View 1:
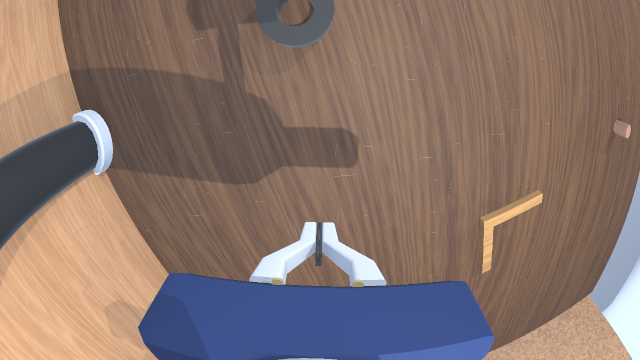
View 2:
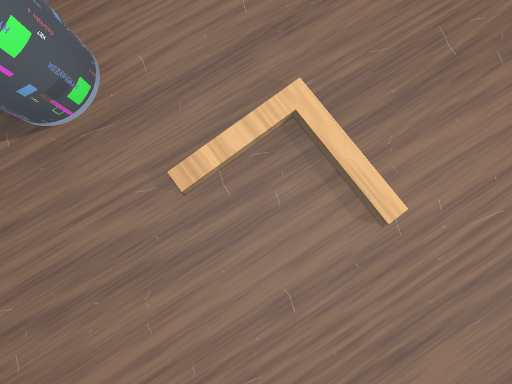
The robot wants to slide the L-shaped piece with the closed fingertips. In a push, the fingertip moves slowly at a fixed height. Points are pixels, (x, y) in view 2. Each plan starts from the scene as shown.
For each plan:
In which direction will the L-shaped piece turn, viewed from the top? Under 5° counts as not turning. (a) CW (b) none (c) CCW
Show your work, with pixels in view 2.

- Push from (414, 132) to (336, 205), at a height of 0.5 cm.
Center of mass: (291, 147)
Looking along the push, its line passes 4.7 cm left of the center of mass.
Pushing on the left turns it clockwise.
Answer: a

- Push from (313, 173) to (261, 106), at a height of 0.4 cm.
Center of mass: (291, 147)
Looking along the push, its line passes 0.1 cm right of the center of mass.
That leaves almost no lever to turn it.
Answer: b
